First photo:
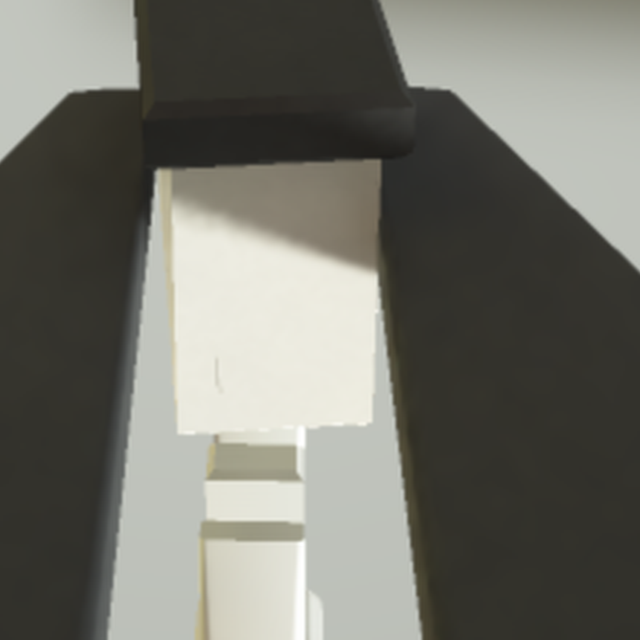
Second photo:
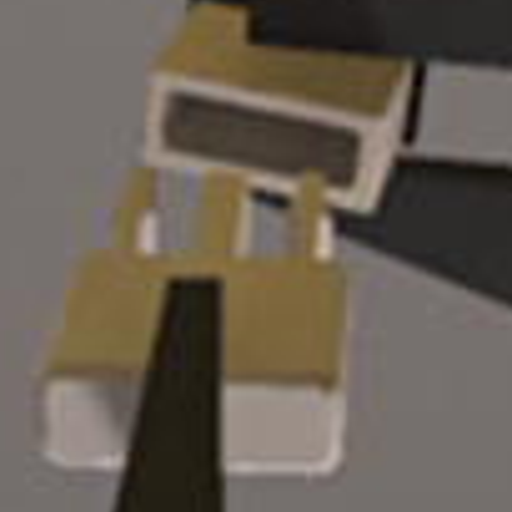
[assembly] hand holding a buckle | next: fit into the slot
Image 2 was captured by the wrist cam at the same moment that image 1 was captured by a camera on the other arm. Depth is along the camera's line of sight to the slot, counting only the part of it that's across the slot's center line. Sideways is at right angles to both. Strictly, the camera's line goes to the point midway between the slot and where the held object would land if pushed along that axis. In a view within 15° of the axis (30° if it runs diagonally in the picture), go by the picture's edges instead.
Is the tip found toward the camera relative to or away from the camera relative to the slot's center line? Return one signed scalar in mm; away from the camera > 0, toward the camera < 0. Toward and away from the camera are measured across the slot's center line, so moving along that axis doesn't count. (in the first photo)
-0.2
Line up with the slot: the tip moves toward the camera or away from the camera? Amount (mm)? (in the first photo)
Away, 0.2 mm
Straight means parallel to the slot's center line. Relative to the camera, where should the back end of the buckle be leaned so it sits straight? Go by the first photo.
Away from the camera
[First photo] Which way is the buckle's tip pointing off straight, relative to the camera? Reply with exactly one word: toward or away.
away
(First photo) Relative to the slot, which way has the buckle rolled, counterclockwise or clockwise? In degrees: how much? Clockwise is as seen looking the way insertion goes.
Counterclockwise, 7°
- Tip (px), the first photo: (255,457)
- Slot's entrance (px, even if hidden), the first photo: (254,296)
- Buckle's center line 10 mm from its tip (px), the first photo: (255,580)
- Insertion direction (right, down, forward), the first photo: [-0.01, -0.91, -0.42]
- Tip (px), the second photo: (228,198)
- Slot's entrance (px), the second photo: (259,140)
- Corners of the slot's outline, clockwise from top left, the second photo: (165,87), (363,131), (354,193), (158,148)
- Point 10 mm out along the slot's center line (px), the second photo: (235,181)
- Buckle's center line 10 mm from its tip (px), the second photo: (219,248)
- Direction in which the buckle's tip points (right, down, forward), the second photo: [0.05, -0.26, 0.96]
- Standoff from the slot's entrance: 13.7 mm
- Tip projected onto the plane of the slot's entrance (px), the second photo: (261,140)
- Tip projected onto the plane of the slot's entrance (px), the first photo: (255,298)
